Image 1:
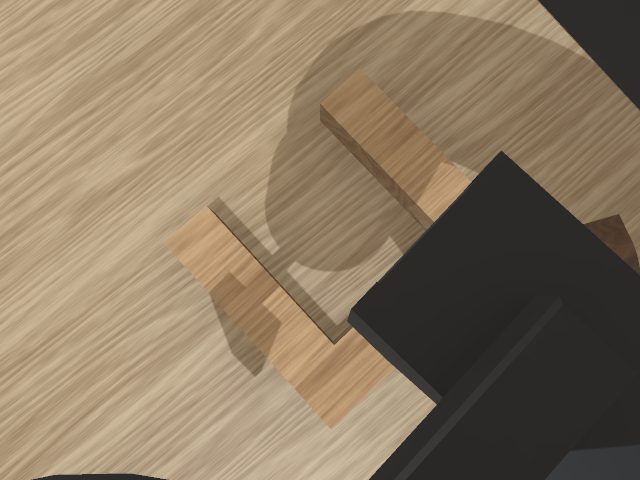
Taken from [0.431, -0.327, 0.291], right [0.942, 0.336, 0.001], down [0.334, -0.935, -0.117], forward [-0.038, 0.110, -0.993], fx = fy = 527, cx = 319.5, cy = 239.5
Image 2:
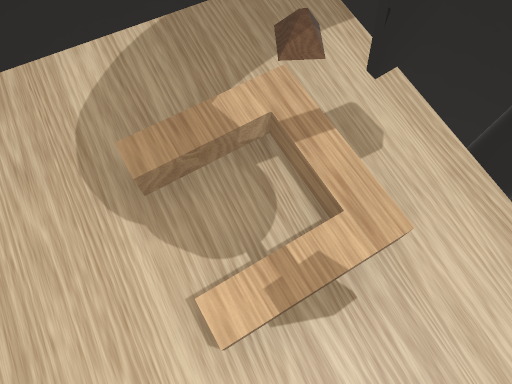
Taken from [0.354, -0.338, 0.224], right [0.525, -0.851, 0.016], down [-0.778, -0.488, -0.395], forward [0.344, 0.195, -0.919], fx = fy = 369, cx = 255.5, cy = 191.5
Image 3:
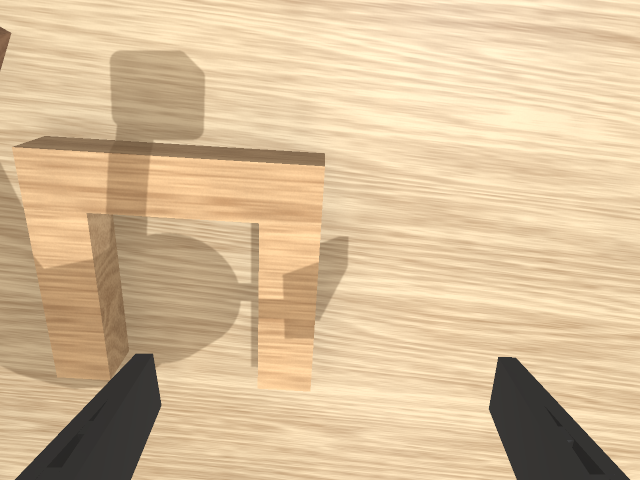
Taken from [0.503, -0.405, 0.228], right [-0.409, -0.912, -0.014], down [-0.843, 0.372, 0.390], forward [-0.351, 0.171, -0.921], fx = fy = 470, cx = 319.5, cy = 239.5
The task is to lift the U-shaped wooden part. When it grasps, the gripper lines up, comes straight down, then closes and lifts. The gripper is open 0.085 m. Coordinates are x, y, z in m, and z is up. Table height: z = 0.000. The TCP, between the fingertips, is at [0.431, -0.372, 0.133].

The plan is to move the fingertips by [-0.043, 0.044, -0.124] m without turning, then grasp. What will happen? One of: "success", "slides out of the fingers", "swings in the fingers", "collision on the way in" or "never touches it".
success
